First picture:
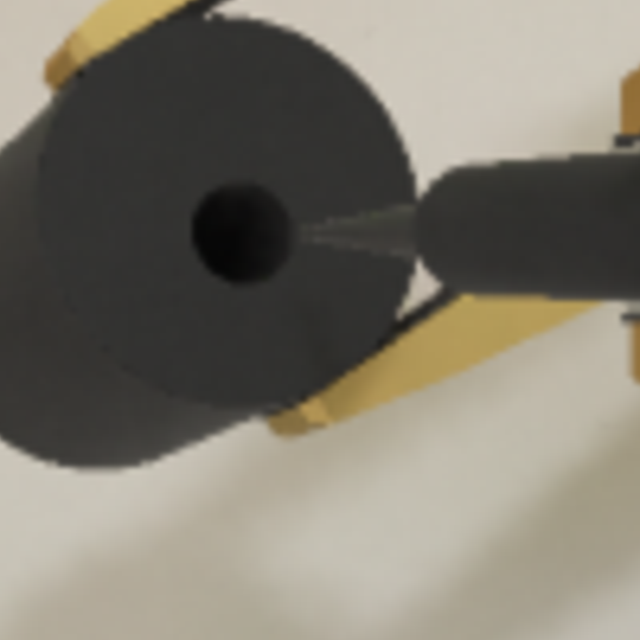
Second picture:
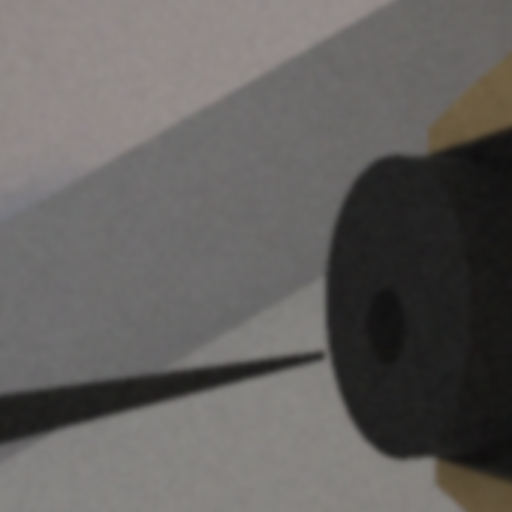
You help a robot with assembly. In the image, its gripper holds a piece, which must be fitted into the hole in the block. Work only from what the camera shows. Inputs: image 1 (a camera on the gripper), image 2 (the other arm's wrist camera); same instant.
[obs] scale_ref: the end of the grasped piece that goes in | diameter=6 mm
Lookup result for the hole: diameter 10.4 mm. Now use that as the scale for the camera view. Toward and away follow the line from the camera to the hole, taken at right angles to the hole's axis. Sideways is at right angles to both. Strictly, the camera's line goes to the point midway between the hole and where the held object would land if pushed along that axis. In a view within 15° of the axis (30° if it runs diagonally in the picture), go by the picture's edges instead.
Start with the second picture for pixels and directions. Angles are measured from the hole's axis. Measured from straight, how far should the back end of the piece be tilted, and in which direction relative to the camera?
9°, toward the camera
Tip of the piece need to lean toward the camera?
No
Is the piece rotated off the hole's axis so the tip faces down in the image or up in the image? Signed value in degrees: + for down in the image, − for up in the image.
-8
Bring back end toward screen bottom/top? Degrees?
Toward screen top, 8°
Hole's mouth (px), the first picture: (242, 233)
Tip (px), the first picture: (305, 233)
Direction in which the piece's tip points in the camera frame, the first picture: [-0.44, 0.07, 0.90]
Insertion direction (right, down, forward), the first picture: [-0.47, 0.27, 0.84]
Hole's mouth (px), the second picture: (385, 326)
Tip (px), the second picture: (324, 355)
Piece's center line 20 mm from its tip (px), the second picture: (164, 386)
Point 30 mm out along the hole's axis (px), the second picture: (160, 335)
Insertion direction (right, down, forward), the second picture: [0.87, -0.01, 0.50]
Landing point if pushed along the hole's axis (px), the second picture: (391, 351)
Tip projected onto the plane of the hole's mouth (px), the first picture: (271, 254)
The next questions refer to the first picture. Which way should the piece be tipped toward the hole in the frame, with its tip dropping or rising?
dropping
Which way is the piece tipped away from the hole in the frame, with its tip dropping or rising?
rising
